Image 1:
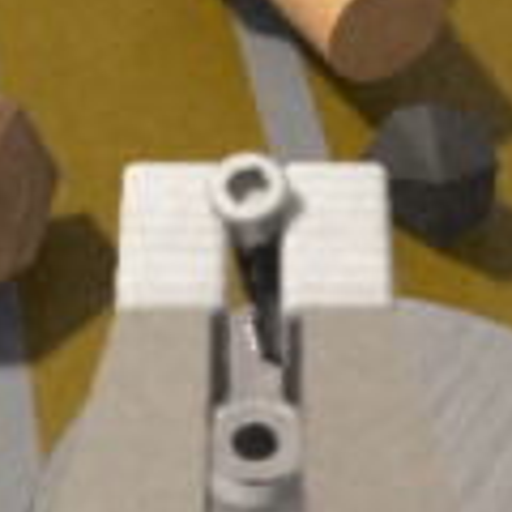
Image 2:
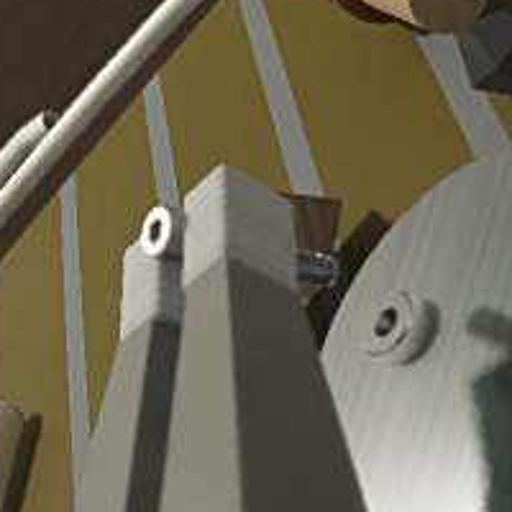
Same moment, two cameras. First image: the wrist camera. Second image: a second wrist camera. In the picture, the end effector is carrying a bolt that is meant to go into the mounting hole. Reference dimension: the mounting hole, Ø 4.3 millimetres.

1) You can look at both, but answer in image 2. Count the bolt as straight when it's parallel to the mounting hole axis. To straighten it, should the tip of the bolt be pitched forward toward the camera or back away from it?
The tip should be pitched forward toward the camera.

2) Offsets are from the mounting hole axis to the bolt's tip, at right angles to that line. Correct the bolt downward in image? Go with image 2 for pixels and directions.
Yes

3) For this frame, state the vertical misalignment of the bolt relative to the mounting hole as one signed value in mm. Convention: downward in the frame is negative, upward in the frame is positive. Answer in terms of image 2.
+1.9 mm

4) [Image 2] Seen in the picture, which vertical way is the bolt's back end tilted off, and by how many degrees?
Down, 13°

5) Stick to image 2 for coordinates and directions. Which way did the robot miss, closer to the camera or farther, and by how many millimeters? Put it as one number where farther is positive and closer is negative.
-0.8 mm

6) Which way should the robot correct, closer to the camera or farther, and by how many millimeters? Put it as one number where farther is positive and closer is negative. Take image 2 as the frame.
+0.8 mm

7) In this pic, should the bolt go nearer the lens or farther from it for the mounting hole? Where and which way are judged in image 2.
Farther
